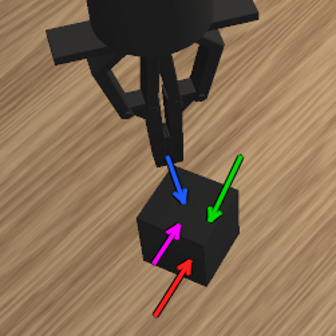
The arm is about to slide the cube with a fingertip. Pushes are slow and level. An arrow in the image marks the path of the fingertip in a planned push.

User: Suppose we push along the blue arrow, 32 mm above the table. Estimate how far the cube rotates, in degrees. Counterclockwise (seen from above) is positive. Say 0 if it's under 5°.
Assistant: 0
